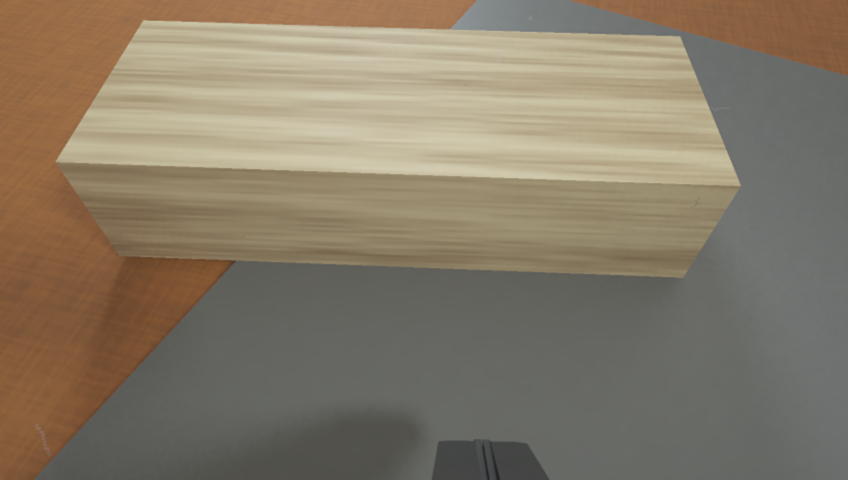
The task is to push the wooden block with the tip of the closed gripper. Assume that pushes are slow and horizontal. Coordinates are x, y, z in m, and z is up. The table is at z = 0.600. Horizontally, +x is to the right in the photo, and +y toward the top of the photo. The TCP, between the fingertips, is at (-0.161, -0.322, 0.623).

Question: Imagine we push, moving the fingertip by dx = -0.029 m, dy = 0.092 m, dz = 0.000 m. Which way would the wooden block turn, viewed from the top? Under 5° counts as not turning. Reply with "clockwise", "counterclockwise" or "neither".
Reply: clockwise

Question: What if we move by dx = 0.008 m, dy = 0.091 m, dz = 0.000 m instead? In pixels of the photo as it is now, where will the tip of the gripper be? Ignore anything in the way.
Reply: (488, 112)

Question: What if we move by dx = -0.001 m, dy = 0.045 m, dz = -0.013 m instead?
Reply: (461, 281)

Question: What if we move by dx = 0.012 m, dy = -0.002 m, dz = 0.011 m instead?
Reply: (561, 439)

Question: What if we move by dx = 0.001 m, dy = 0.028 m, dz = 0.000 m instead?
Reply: (475, 313)
